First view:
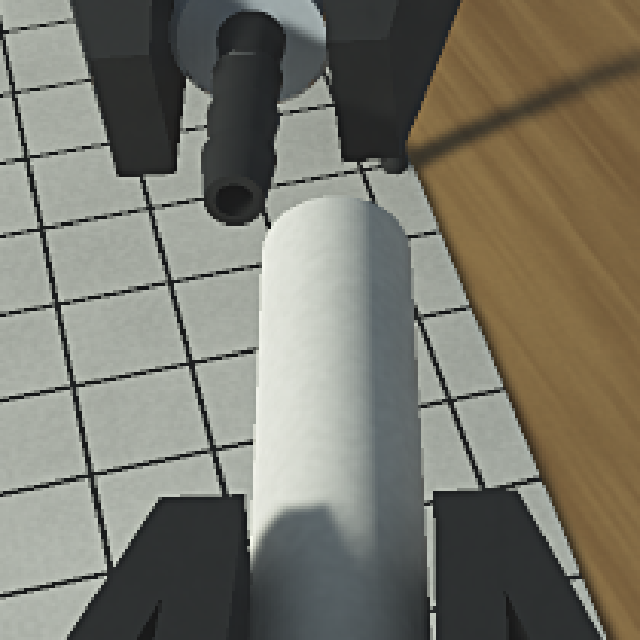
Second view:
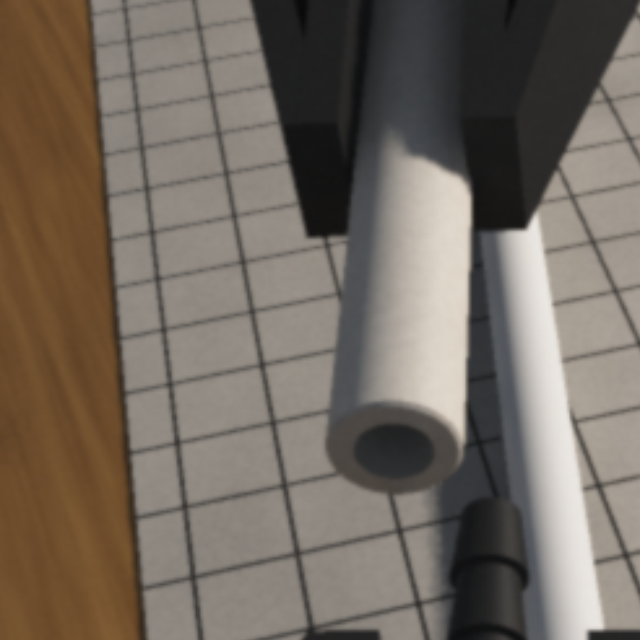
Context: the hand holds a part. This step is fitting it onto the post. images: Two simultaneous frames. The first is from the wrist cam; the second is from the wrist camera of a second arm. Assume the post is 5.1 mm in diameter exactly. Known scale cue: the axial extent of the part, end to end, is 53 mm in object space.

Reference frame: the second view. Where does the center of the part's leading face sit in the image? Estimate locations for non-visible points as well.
(394, 451)
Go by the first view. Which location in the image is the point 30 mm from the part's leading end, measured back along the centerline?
(338, 625)
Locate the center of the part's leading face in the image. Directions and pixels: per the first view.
(336, 252)
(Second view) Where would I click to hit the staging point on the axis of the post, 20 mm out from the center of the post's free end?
(499, 295)
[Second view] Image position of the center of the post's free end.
(491, 516)
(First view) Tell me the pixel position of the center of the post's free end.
(234, 200)
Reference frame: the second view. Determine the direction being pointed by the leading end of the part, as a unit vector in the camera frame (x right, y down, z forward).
[0.02, 0.65, -0.76]
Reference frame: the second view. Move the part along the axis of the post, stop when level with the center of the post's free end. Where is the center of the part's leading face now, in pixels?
(388, 520)
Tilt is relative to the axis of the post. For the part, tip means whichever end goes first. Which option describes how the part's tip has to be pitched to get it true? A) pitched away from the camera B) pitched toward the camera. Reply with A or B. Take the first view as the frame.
A
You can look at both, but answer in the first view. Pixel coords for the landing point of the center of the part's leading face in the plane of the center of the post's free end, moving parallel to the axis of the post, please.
(338, 199)
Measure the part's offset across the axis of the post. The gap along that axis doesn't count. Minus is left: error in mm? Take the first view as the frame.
6.7 mm
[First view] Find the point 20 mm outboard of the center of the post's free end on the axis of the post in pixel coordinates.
(212, 402)
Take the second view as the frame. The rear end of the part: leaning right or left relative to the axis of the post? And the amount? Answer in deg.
Left, 0.9 deg
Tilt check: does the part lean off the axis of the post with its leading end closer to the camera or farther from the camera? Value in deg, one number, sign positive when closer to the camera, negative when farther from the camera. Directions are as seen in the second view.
2.9
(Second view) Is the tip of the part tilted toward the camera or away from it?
toward
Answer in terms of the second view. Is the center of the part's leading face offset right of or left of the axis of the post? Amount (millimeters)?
Left, 6.6 mm
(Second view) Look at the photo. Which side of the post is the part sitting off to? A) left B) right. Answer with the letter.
A
